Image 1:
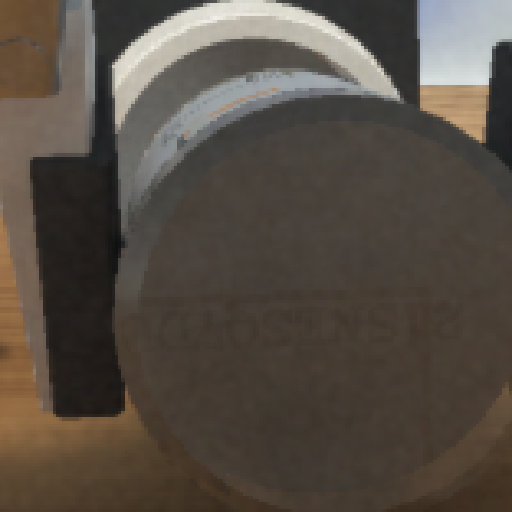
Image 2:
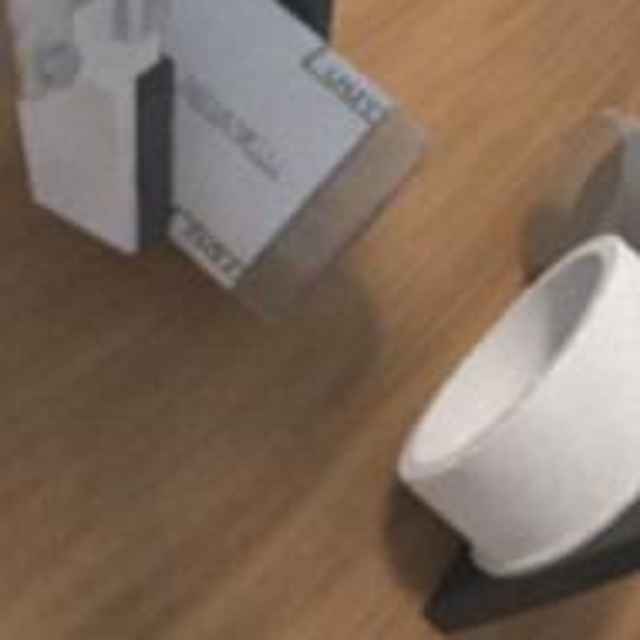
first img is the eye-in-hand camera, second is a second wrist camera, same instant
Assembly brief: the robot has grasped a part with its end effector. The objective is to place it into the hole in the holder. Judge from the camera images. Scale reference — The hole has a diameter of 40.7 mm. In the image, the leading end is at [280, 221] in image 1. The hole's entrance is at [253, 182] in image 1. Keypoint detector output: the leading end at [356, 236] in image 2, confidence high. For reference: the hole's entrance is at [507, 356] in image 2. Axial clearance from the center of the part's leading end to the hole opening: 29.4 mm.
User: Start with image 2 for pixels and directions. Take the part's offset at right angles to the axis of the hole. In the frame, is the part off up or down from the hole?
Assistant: down
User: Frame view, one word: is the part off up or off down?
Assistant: down
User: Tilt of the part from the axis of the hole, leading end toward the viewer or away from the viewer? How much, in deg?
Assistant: 0 degrees
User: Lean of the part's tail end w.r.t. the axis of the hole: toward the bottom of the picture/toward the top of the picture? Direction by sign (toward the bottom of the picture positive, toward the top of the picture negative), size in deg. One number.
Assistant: 0
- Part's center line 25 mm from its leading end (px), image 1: [301, 255]
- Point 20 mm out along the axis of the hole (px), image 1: [264, 201]
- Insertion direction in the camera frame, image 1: [-0.02, -0.15, 0.99]
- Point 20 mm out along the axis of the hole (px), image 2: [411, 269]
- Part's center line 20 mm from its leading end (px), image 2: [256, 147]
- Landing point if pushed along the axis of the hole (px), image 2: [499, 365]
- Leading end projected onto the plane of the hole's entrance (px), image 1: [263, 191]
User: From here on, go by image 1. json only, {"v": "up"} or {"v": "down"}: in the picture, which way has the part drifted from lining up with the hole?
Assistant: {"v": "down"}
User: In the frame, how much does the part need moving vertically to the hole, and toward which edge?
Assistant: 1.3 mm, toward the top edge
